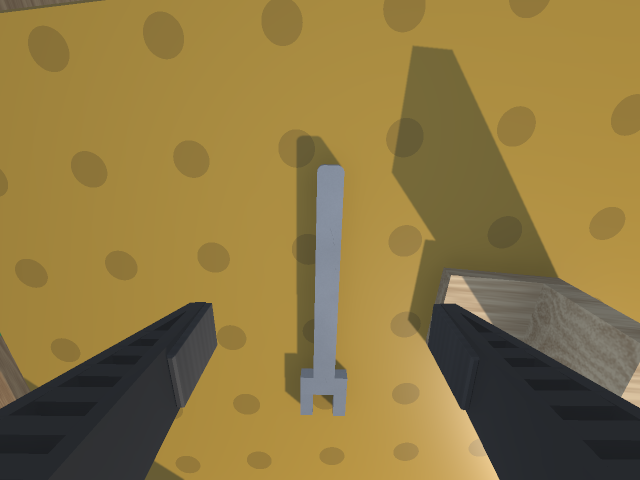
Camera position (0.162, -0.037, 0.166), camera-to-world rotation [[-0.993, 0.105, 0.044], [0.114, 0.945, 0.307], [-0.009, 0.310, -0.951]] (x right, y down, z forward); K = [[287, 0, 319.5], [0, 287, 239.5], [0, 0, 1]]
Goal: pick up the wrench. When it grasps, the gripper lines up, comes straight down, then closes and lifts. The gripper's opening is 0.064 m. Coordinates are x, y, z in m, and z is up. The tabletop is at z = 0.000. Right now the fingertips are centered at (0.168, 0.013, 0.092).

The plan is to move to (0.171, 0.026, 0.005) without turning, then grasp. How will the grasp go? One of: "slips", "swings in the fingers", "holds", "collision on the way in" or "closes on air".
holds

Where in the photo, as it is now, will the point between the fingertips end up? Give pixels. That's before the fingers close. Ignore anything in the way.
(318, 257)

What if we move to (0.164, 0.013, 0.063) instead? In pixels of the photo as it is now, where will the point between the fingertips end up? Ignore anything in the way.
(332, 280)

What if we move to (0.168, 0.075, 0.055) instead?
(336, 387)

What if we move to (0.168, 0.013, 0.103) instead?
(322, 350)

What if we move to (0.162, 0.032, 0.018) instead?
(336, 274)

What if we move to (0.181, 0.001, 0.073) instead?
(279, 266)

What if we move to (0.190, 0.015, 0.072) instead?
(263, 300)

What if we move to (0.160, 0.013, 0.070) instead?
(342, 287)
